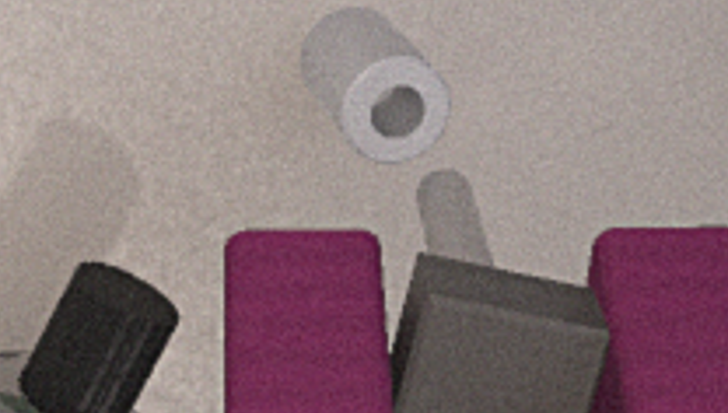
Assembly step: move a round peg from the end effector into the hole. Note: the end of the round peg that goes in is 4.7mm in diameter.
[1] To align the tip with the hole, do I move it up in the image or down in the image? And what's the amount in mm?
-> Up, 2.5 mm
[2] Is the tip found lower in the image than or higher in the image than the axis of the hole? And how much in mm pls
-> Lower, 2.5 mm
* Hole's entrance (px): (397, 112)
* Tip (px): (444, 195)
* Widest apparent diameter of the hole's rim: 57 px
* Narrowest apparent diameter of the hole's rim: 51 px
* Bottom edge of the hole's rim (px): (397, 138)
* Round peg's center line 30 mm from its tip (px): (489, 369)
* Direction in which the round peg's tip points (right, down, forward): [0.00, -0.28, 0.96]
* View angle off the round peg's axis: 24 degrees
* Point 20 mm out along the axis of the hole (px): (475, 202)
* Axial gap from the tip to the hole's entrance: 12.6 mm
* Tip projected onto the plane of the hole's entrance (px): (397, 138)
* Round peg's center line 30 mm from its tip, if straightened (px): (587, 368)
